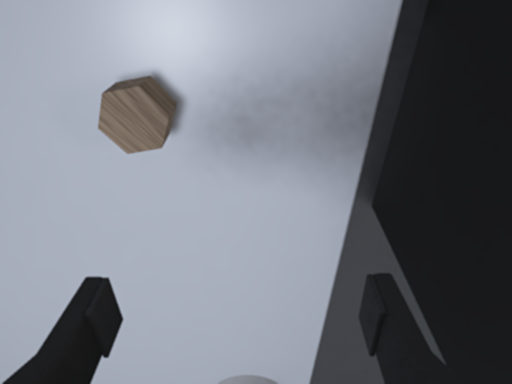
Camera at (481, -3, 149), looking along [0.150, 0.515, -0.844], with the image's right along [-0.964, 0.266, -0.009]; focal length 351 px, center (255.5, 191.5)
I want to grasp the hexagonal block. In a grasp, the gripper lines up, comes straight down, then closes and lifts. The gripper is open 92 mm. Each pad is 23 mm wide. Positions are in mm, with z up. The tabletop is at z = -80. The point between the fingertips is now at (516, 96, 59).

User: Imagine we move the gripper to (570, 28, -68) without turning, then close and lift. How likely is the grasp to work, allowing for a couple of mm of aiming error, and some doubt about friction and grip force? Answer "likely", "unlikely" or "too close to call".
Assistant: too close to call

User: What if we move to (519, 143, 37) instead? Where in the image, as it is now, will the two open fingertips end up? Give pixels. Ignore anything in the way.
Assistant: (170, 326) and (355, 324)

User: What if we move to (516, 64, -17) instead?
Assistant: (138, 140) and (318, 136)

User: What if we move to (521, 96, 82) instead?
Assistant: (78, 356) and (362, 354)
